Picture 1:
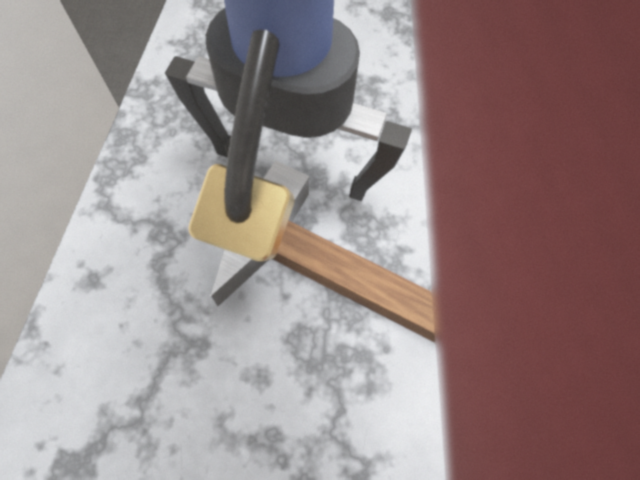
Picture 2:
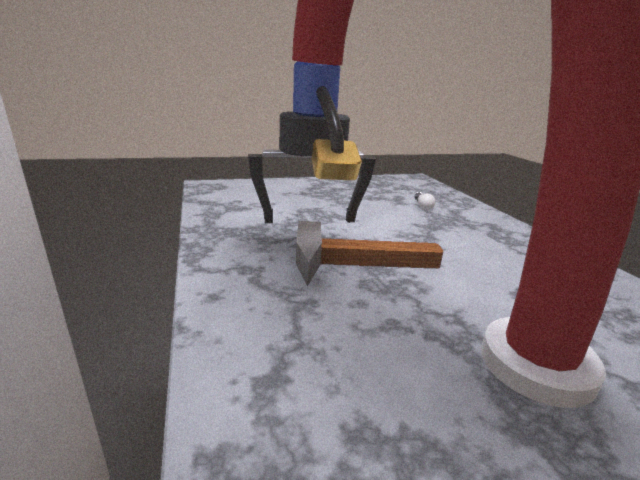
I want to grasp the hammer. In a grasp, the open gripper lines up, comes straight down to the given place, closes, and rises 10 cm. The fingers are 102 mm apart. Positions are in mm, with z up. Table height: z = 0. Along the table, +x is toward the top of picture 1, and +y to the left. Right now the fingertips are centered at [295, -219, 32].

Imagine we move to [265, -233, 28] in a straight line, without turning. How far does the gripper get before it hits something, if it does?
All the way
